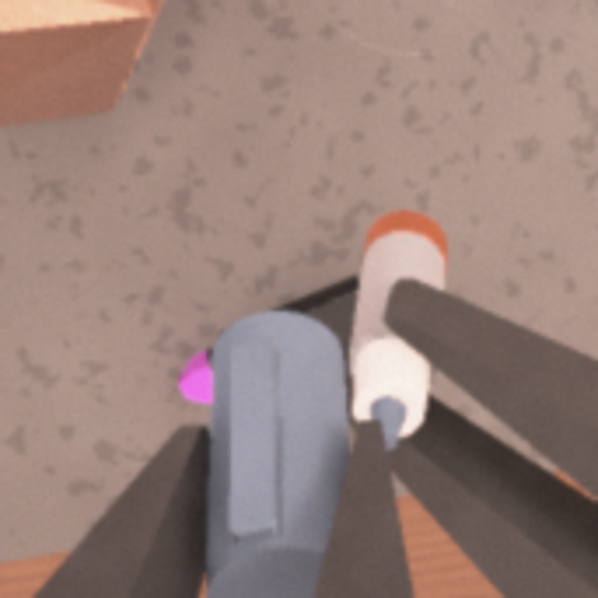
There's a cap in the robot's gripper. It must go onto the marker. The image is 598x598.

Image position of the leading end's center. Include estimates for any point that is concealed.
[278, 358]
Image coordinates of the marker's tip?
[385, 441]
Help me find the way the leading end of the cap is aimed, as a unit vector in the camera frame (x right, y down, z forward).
[-0.19, -0.70, 0.69]
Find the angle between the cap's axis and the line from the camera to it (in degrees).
41°
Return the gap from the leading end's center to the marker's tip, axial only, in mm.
5.0 mm
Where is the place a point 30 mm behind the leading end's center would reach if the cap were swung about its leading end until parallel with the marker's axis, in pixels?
[241, 531]
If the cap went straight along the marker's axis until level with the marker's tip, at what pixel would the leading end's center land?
[283, 334]
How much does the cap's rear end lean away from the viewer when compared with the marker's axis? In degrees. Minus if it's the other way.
4
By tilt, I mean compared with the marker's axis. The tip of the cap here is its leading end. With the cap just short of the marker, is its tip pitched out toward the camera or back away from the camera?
Out toward the camera
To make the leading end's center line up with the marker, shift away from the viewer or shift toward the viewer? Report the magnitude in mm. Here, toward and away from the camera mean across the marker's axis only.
Away, 14.1 mm
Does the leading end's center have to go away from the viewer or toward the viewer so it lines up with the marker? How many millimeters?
Away, 14.1 mm
